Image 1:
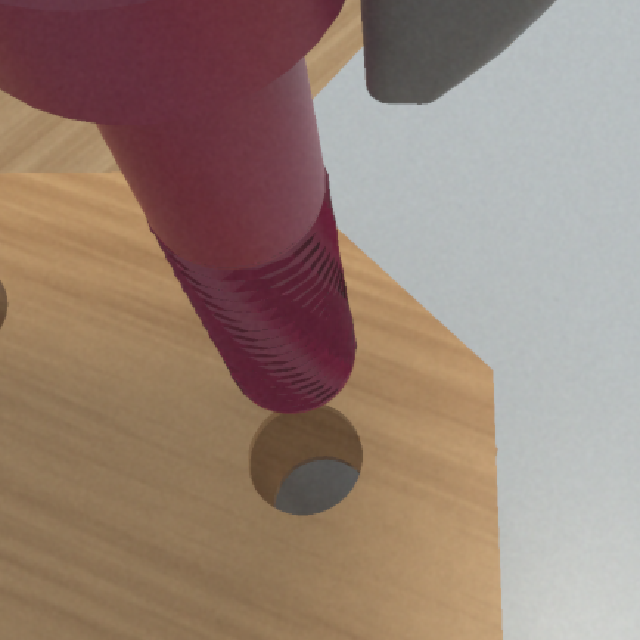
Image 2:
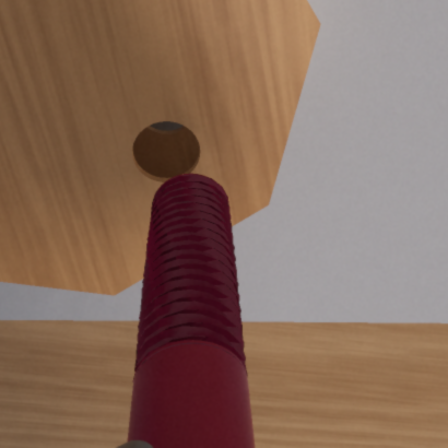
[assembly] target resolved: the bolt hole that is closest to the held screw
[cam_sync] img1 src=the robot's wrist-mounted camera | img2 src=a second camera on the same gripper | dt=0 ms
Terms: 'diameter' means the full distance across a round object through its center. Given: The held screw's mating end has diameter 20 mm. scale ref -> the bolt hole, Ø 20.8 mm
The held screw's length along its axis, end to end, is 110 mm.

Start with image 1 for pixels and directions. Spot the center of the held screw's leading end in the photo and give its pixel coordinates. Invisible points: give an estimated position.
(293, 354)
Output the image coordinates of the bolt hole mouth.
(305, 457)
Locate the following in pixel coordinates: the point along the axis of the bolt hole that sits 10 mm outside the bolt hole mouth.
(299, 441)
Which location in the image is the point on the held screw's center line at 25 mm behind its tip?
(272, 294)
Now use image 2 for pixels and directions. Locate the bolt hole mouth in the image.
(166, 152)
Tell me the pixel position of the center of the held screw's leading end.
(190, 205)
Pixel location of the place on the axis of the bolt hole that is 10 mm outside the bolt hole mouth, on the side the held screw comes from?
(166, 167)
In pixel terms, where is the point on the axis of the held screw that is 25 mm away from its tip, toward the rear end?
(190, 267)
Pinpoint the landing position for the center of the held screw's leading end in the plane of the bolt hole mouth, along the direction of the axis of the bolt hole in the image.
(186, 145)
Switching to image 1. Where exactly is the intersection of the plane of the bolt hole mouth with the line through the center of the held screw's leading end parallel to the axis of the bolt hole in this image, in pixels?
(314, 423)
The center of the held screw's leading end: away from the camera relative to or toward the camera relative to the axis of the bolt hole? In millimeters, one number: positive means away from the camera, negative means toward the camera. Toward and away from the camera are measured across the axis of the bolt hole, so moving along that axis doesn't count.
+5.5
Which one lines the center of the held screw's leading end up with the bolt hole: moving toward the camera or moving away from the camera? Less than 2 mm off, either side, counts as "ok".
toward
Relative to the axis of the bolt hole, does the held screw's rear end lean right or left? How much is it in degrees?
0.8 degrees left
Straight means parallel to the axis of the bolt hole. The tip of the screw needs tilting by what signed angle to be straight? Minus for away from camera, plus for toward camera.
+2.2°
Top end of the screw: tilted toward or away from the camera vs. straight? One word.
toward
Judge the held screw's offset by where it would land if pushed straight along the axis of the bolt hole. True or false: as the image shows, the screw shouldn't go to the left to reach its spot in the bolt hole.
False
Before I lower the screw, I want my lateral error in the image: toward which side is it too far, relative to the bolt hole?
The right.
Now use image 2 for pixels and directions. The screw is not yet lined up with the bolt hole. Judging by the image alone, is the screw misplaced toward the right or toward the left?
Toward the right
